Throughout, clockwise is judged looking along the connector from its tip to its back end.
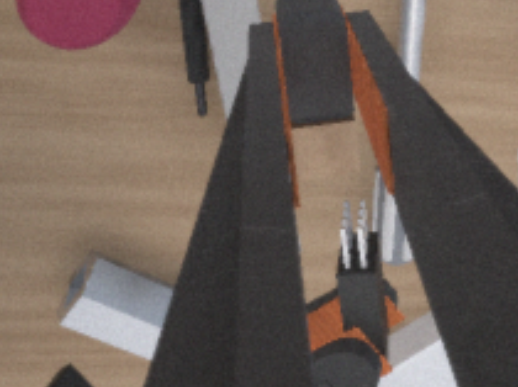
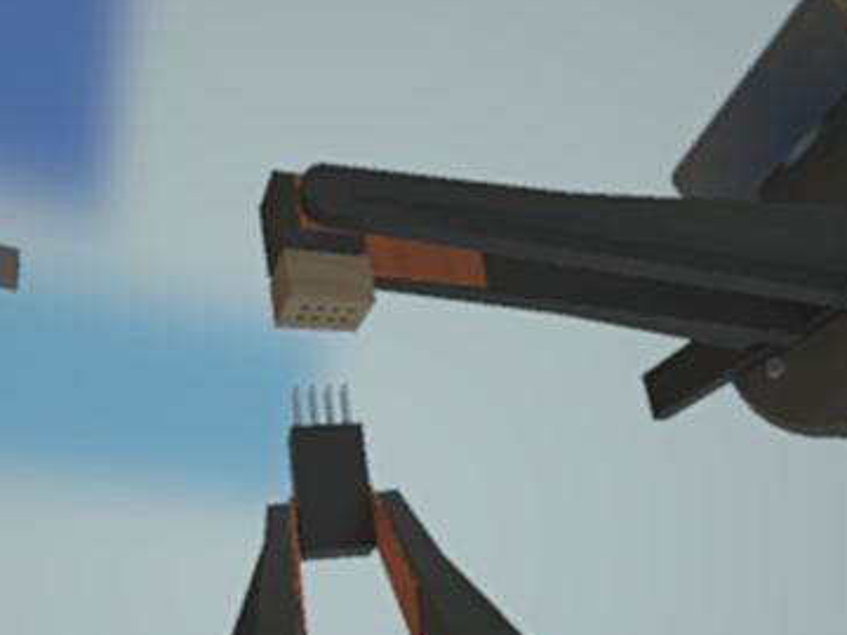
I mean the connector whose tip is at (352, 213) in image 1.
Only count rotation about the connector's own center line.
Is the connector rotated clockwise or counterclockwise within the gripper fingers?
Counterclockwise
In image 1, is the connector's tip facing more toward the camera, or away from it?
Toward
